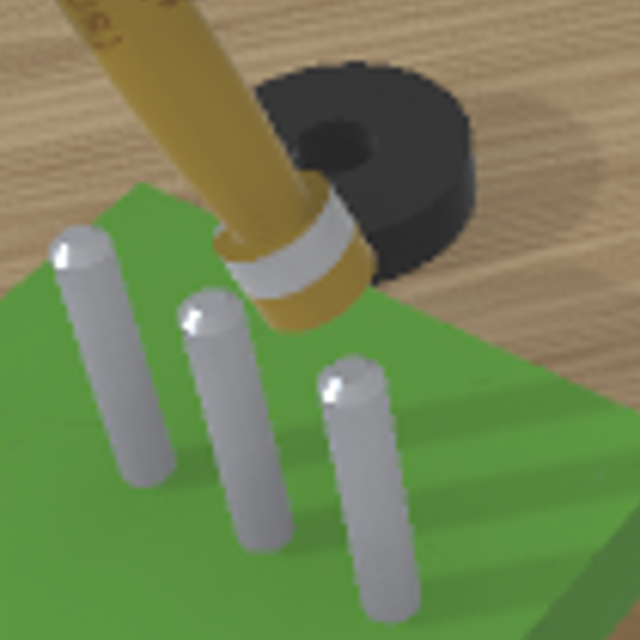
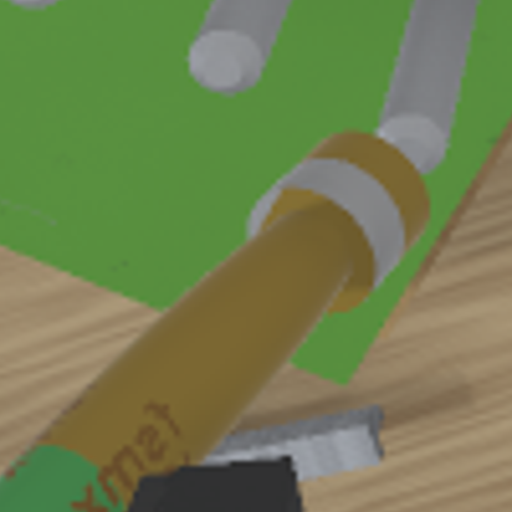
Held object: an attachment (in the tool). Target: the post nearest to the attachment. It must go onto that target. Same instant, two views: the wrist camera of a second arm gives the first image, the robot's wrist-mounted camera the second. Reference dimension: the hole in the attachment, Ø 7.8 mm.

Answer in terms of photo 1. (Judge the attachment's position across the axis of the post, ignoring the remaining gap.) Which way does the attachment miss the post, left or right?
left

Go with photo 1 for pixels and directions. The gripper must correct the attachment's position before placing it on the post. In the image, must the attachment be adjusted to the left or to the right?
To the right

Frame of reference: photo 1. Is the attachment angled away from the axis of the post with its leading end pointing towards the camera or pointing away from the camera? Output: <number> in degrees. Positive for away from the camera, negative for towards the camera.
-7

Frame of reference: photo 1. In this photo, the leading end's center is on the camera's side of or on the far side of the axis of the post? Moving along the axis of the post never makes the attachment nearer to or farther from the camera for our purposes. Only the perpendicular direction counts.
far side
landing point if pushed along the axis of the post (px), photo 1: [333, 353]
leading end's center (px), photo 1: [320, 288]
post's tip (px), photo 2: [408, 154]
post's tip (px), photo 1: [349, 370]
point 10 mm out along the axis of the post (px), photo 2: [393, 213]
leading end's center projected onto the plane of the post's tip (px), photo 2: [384, 134]
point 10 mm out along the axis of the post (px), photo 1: [336, 300]

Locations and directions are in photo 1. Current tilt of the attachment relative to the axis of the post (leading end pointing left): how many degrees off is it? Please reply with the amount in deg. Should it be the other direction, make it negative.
-20

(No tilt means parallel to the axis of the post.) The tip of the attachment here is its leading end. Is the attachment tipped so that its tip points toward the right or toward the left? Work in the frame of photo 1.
Its tip points toward the right.
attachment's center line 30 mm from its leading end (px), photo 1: [163, 58]
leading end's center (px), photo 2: [369, 190]

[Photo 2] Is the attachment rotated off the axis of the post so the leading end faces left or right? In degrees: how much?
right, 21 deg

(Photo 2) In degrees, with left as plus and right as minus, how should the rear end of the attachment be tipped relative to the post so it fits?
-21°
